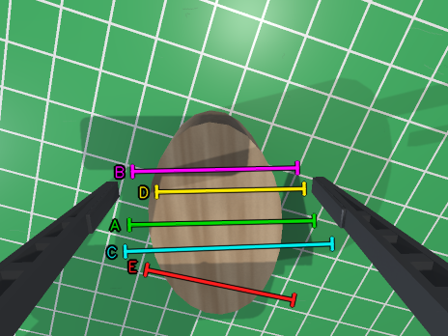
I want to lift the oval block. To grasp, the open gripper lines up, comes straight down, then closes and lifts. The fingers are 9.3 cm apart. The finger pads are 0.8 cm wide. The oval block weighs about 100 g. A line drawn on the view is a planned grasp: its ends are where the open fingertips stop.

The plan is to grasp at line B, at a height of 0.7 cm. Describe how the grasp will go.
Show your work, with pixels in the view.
Open fingertips: [132, 171] and [297, 167]
Way in: clear.
The fingers overlap it by 2.3 cm from their tips.
Width at the pads: 6.1 cm
Once gripped, the pads press on it about 15° from head-on.
Weight: about 100 g
Center of mass: [215, 211], 2.1 cm horizontally from the middle of where it's gripped
The pads can hold that.
Answer: It's held firmly, and lifts cleanly.
